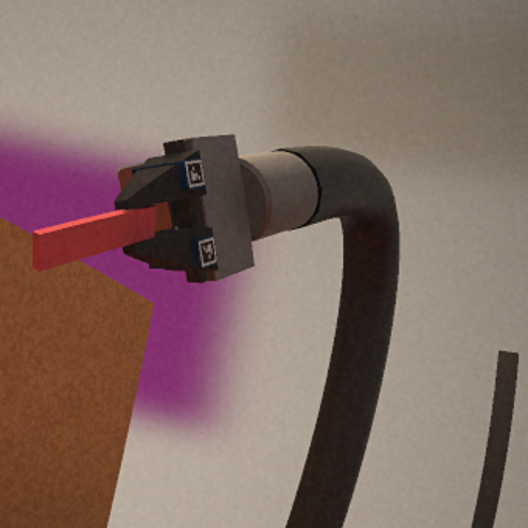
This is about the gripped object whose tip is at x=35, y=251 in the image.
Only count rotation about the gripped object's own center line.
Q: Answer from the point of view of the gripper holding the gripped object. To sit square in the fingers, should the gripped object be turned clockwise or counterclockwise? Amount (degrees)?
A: clockwise, 19.2°

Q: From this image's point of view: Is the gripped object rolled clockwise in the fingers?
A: yes

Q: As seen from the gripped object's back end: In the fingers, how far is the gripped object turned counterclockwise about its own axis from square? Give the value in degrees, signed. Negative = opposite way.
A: 19.2

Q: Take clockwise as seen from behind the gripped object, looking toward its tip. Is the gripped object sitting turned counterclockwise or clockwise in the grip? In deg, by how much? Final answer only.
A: counterclockwise, 19.2°
